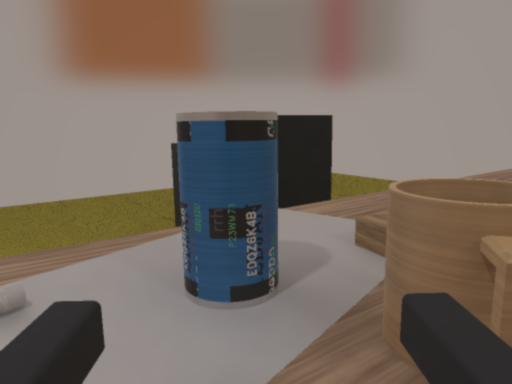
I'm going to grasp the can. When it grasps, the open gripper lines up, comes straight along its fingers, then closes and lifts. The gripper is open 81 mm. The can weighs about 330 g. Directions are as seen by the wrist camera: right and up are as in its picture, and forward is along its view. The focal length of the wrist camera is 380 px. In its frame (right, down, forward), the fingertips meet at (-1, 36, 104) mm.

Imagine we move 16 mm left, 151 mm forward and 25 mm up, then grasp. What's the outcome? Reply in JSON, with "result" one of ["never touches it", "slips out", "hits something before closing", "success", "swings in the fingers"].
{"result": "success"}
